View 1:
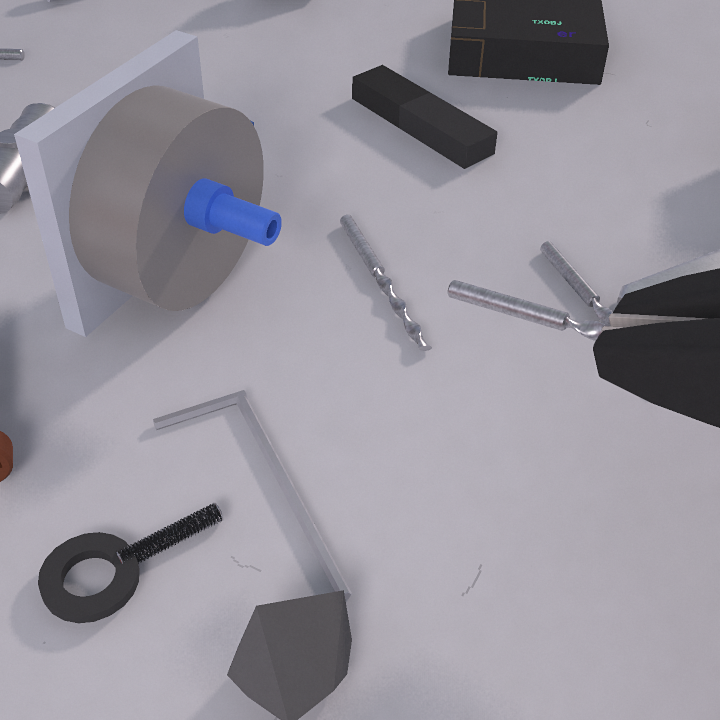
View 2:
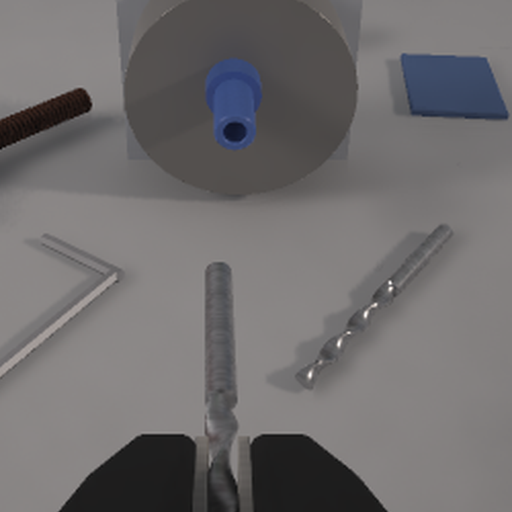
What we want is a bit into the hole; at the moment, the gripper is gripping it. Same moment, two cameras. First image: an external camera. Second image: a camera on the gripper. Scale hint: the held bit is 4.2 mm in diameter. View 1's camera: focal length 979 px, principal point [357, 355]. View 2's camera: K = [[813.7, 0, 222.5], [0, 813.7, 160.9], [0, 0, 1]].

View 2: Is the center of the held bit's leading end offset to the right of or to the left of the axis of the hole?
left

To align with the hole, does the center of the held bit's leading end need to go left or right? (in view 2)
right

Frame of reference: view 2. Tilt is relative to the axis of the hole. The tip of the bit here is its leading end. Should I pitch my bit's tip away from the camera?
No.

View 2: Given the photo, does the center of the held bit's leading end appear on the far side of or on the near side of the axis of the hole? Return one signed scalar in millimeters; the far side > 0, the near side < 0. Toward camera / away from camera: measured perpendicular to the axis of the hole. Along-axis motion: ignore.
-5.7

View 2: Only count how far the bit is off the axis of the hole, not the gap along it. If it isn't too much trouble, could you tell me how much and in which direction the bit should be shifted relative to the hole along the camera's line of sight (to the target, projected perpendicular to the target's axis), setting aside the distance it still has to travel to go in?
5.7 mm away from the camera

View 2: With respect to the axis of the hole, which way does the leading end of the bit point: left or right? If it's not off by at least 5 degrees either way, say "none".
none
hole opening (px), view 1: [272, 229]
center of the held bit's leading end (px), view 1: [450, 288]
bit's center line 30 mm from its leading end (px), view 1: [575, 324]
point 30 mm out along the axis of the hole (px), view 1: [375, 268]
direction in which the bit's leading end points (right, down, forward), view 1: [-0.87, -0.29, 0.39]
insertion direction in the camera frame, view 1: [-0.87, -0.36, 0.35]
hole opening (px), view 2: [235, 133]
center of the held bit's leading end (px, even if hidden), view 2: [218, 271]
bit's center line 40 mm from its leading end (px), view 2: [222, 480]
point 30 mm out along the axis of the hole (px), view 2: [237, 217]
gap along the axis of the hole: 51.7 mm
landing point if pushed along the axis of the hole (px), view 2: [218, 110]
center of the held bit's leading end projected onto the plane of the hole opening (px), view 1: [263, 219]

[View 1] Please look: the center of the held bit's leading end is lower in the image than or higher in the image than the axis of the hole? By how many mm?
higher, 1.7 mm
